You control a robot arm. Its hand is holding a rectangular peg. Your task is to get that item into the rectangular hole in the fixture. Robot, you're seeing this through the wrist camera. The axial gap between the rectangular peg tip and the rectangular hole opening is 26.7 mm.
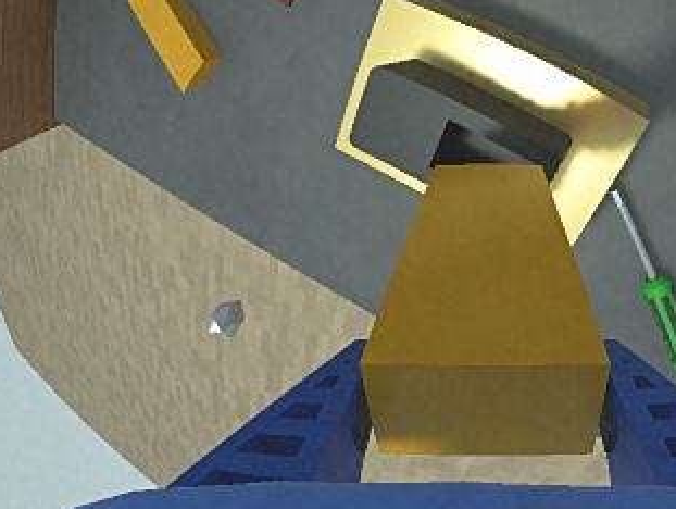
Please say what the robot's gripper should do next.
Tilt the rectangular peg's rear end 17° to the left, pivoting on its leading end. Turn it 25° clockwise, as seen from its rear end. Shift the rectangular peg 11.4 mm to the left. Then push it straight in.
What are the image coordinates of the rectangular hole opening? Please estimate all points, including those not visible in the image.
(480, 165)
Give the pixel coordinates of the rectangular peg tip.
(488, 191)
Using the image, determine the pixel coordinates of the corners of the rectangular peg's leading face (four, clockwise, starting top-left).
(435, 165), (541, 165), (539, 217), (437, 217)
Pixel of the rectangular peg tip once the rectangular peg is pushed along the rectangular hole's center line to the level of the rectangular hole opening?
(508, 170)
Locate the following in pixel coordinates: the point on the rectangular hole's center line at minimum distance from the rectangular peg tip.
(457, 186)
